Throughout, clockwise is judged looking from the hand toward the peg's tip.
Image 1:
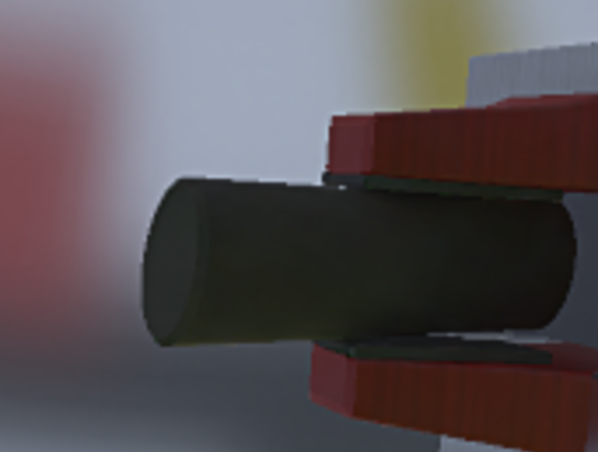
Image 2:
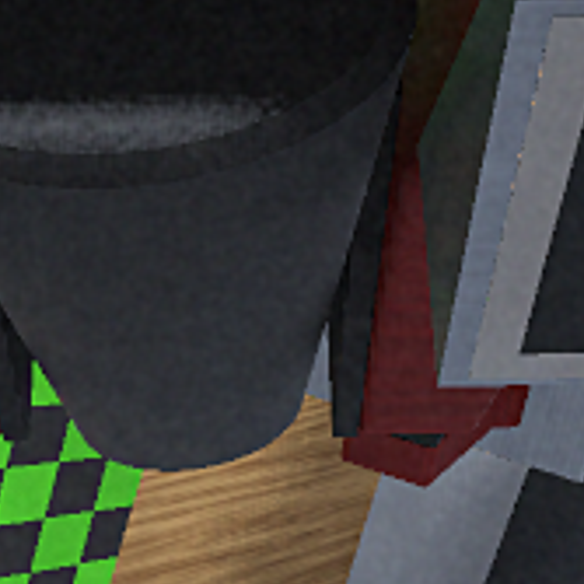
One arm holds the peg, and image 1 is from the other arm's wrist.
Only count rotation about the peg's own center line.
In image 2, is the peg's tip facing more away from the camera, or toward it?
away
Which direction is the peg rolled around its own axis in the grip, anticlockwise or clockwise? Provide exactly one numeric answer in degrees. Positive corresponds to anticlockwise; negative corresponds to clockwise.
8
